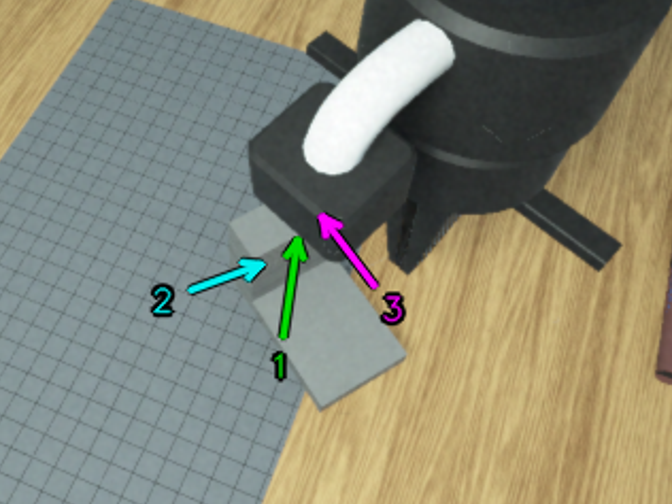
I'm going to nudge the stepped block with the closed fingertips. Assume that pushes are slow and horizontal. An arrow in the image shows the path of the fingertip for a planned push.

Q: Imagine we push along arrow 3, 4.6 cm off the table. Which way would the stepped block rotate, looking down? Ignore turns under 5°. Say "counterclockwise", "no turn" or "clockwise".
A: counterclockwise
